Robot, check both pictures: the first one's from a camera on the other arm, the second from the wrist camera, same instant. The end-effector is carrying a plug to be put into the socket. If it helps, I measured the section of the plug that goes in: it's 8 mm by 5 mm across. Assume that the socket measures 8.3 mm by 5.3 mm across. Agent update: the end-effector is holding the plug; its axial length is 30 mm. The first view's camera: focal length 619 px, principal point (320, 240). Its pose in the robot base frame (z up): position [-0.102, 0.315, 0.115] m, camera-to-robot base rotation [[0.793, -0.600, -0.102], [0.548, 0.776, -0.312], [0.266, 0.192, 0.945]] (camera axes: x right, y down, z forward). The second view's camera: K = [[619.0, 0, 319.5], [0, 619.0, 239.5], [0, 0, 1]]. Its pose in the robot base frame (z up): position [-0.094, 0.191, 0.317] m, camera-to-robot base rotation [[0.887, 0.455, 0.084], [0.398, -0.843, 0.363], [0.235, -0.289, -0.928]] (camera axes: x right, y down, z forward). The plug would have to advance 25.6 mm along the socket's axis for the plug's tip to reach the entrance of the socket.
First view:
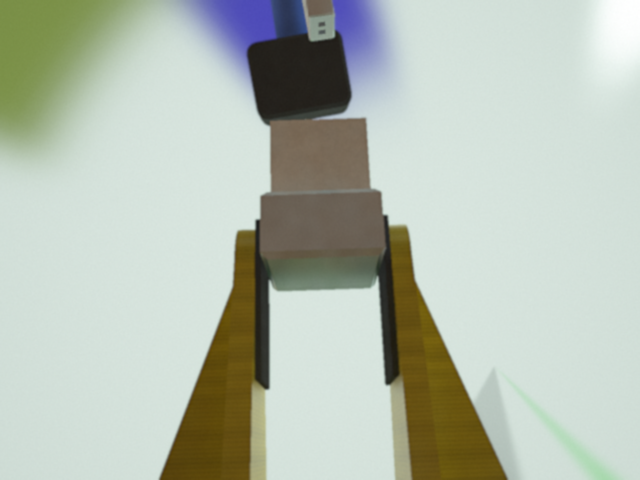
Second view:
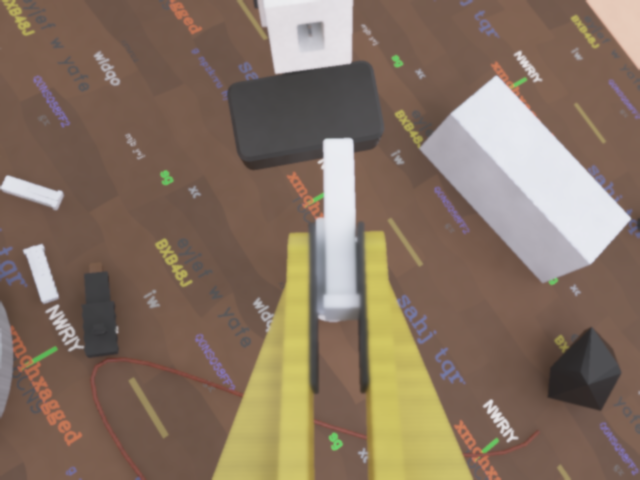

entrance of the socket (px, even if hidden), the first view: (319, 146)
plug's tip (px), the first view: (322, 28)
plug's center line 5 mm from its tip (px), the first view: (317, 6)
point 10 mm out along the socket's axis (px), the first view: (317, 97)
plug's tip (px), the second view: (338, 149)
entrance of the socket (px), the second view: (311, 37)
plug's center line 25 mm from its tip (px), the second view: (341, 285)
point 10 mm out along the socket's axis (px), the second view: (318, 79)
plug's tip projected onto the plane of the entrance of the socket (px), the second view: (318, 34)
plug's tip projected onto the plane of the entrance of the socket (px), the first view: (326, 146)
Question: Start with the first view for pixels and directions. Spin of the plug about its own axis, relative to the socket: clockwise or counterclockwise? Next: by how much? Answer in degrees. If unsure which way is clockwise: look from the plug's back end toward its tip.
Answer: 0°
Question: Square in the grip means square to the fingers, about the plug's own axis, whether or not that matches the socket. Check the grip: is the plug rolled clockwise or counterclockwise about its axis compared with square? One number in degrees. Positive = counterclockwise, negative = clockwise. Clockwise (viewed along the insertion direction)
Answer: 0
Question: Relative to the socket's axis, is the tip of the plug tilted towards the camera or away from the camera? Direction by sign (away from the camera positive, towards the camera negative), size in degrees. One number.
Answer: +3
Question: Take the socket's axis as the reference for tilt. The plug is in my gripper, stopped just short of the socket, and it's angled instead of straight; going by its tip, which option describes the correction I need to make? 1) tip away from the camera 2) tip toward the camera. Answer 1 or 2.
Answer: 2
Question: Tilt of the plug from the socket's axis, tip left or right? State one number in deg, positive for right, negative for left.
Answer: +8
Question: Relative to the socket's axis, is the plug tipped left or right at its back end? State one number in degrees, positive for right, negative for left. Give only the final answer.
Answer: -8
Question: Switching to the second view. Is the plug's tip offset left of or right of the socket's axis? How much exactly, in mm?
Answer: right, 1.4 mm
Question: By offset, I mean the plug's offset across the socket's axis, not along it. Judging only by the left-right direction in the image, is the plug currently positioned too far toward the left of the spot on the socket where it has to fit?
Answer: No
